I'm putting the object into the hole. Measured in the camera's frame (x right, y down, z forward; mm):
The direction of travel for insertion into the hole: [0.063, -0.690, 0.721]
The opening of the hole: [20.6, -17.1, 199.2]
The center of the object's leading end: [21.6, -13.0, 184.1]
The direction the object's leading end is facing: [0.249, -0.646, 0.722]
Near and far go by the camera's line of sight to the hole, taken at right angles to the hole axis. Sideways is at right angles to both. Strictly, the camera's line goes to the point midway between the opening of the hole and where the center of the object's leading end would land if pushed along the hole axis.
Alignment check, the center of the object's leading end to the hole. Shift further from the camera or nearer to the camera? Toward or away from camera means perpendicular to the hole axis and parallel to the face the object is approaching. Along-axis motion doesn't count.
further
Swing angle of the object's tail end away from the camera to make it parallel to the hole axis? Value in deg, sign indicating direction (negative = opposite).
2.9
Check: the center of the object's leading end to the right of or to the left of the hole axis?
right
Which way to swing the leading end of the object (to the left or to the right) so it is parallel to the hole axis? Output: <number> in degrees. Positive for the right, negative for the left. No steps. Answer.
-10.6
